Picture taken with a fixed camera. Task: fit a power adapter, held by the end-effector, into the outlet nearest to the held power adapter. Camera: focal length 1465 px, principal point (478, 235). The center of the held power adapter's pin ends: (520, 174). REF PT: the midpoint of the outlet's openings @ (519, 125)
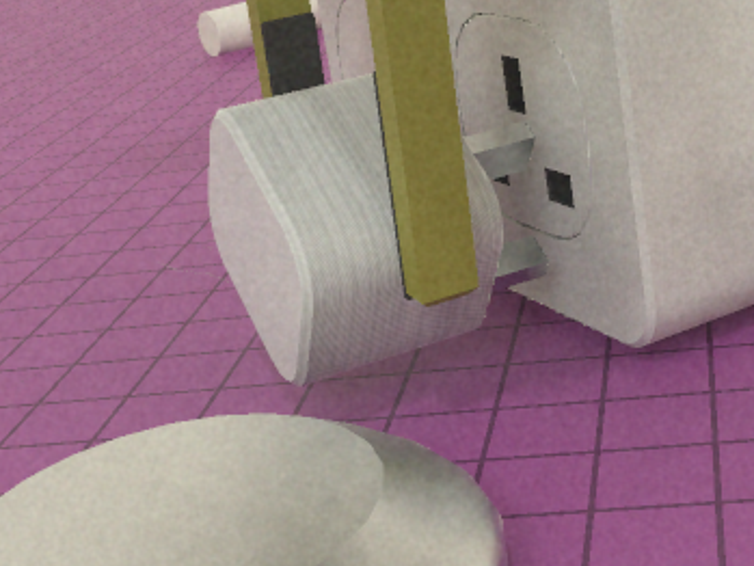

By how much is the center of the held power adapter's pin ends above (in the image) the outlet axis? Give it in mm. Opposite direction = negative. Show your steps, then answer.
Tip at (520, 174), outlet at (519, 125)
Gap along the axis ≈ 3.1 mm
Pushed straight in, it lands at (535, 170)
Its miss has a component of 47.3 px down in the image
Scale that way ≈ 5.66 px/mm
Offset = 47.3 / 5.66 = 8.4 mm
Answer: -8.4
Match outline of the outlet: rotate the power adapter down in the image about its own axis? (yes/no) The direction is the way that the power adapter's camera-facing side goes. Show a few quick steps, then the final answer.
Across its tip, its midline runs from (483, 121) to (559, 231)
Matched to the outlet, that would run from (483, 161) to (561, 190)
So it's rolled about 34° down in the image
Answer: no
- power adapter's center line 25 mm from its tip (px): (392, 210)
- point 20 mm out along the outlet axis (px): (420, 154)
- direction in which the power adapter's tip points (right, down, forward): [0.88, -0.26, 0.40]
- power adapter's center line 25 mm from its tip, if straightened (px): (394, 213)
